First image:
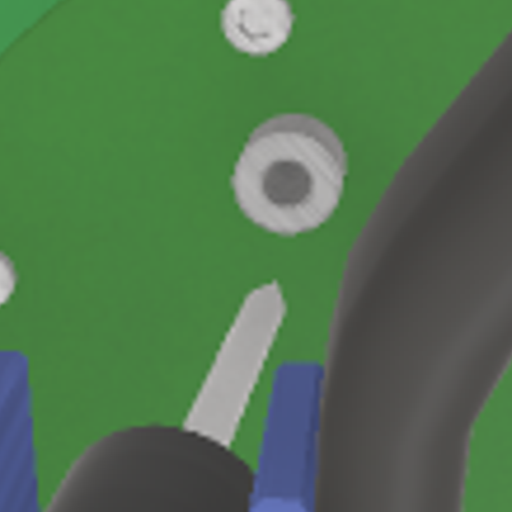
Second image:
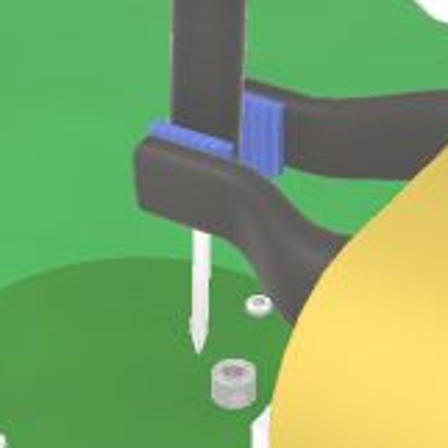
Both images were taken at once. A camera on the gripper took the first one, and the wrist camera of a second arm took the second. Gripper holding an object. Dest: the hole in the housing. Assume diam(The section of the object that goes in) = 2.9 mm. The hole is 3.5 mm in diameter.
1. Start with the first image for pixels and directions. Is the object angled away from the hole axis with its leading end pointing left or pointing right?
Right
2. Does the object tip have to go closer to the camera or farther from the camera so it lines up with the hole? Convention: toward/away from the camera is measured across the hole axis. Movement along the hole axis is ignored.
Closer
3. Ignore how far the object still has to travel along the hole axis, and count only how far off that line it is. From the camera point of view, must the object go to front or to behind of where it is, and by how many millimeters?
To front, 7.6 mm
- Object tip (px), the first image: (275, 285)
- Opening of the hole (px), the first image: (286, 185)
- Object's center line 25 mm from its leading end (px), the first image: (202, 444)
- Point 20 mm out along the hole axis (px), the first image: (249, 289)
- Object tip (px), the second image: (198, 353)
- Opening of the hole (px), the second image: (234, 370)
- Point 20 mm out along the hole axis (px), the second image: (234, 275)
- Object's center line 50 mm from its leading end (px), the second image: (206, 94)
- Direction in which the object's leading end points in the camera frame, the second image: [-0.01, 0.84, 0.54]
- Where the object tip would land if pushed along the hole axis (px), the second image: (198, 354)
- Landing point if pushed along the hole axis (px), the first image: (275, 284)
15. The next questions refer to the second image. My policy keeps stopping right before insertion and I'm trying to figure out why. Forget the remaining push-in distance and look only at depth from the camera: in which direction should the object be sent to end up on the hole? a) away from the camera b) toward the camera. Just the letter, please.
b
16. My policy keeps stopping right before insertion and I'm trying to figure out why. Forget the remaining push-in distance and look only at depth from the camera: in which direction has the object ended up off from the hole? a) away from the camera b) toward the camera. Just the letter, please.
a
